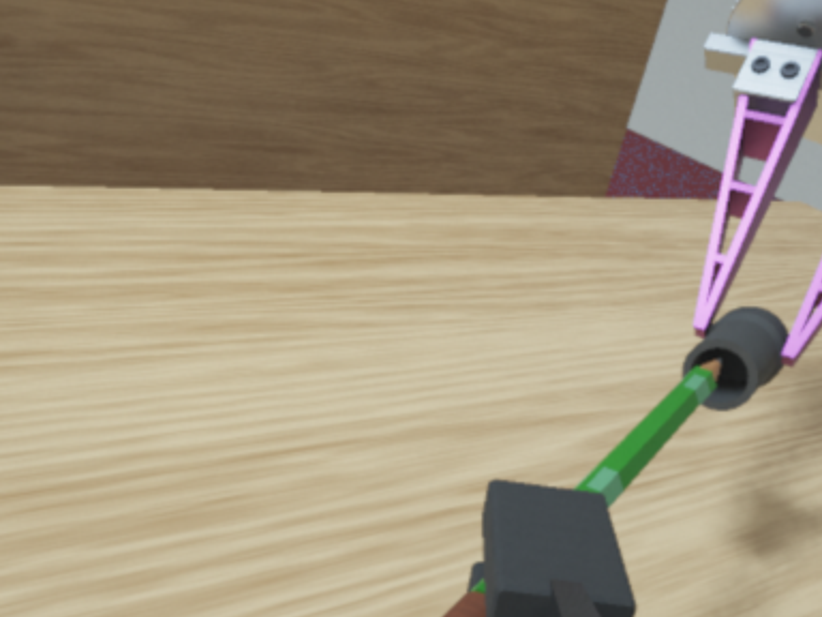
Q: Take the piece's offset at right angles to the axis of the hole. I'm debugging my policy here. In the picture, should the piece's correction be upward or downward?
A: Downward
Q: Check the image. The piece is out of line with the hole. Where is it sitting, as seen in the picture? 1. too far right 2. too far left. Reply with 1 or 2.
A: 1
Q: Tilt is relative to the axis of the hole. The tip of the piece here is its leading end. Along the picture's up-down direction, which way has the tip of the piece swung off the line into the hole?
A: Upward
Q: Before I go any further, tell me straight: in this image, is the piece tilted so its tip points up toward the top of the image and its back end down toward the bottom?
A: Yes
